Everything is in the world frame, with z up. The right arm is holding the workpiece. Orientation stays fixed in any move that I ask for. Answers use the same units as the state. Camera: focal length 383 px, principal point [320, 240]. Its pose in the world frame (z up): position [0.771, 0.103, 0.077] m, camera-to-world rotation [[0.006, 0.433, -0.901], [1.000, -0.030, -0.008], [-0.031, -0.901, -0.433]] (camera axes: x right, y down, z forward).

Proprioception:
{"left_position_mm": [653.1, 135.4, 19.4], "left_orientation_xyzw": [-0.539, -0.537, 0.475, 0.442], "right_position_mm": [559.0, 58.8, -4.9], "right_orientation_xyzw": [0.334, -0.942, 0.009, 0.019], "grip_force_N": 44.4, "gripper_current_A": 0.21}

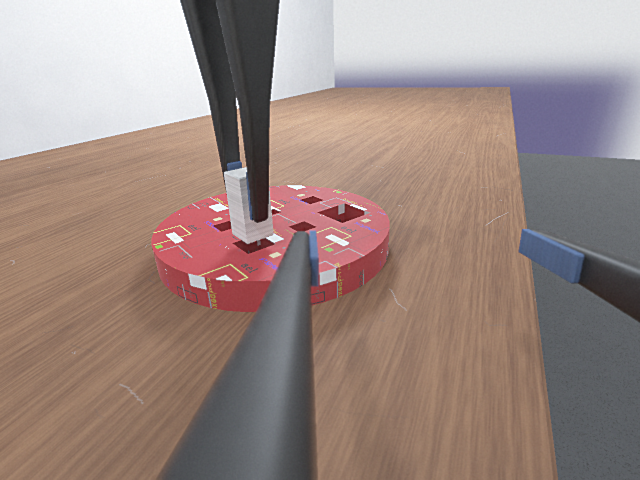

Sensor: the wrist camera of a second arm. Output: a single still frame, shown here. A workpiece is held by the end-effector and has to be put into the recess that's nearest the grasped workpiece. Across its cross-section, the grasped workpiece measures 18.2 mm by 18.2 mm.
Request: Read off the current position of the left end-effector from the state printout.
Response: [653.1, 135.4, 19.4]

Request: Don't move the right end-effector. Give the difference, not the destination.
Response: [0.0, 0.0, 0.0]
